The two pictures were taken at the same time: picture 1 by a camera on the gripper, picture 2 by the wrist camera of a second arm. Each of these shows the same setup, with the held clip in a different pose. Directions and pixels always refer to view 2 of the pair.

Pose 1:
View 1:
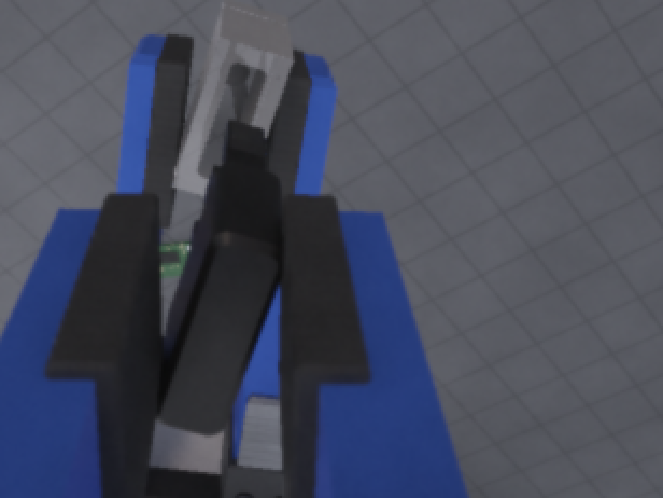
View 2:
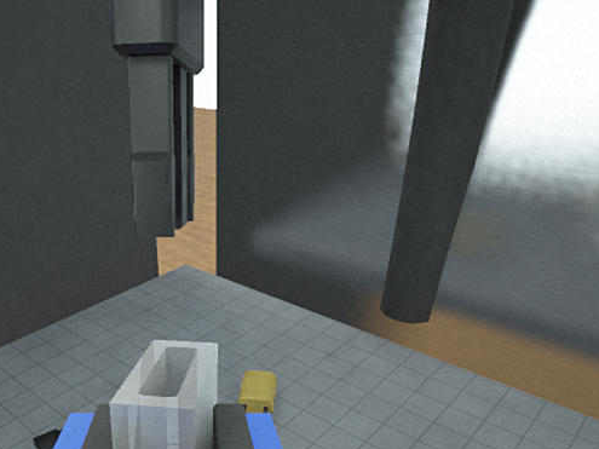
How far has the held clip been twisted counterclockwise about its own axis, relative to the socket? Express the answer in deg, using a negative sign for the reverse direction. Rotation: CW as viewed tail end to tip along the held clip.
0

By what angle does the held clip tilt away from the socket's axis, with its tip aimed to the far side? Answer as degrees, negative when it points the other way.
0

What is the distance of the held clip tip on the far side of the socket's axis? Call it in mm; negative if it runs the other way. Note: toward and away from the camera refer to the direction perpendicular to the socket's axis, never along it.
-0.1

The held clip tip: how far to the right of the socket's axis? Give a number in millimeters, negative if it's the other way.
0.0

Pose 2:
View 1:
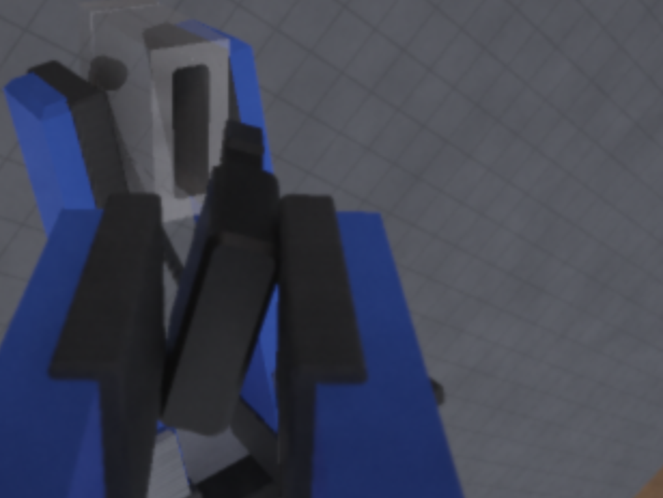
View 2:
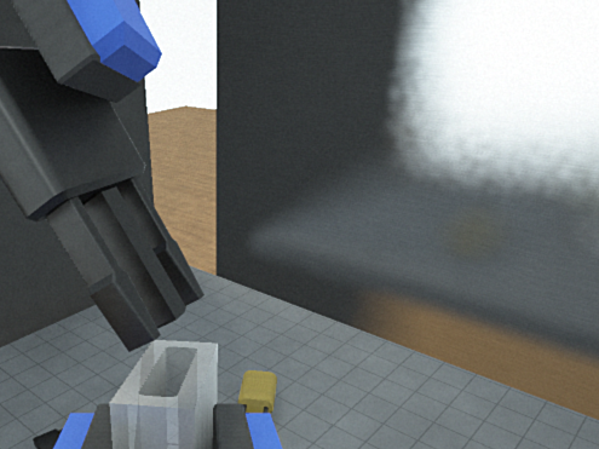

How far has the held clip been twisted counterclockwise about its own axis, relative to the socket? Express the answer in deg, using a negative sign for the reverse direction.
-15

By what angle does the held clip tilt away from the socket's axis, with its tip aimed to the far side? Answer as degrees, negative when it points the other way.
-9

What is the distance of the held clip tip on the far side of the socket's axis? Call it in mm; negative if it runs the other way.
-4.5

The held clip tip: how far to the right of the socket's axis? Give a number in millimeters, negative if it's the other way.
-0.1

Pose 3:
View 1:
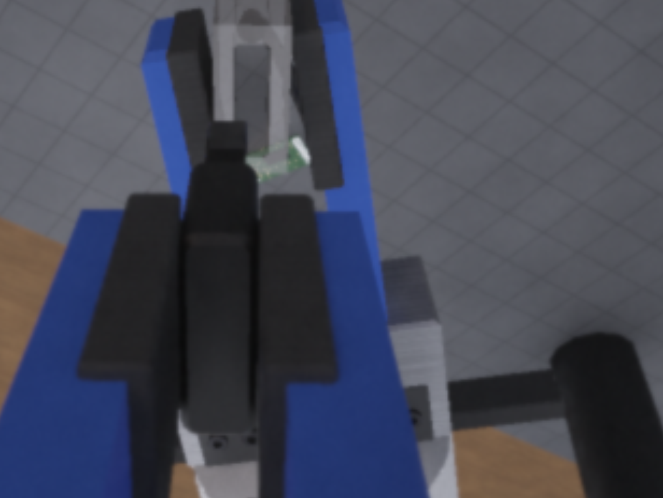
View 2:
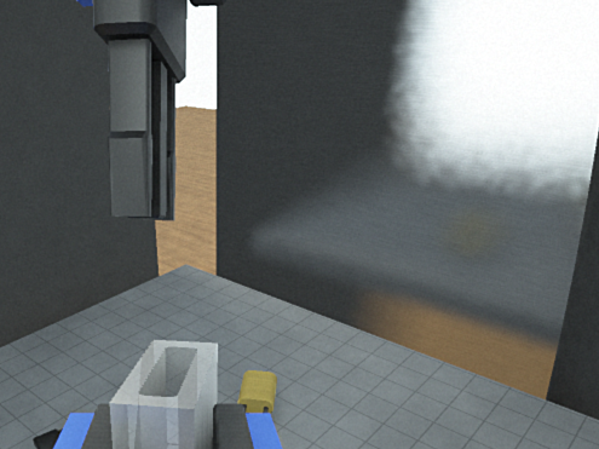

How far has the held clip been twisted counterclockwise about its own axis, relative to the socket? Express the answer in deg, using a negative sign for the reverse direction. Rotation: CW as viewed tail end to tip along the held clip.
0

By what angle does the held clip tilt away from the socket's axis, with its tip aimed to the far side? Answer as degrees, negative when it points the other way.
-9

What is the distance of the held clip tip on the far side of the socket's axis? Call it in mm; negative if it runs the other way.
+1.0

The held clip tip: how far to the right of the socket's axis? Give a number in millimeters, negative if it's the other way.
-3.5
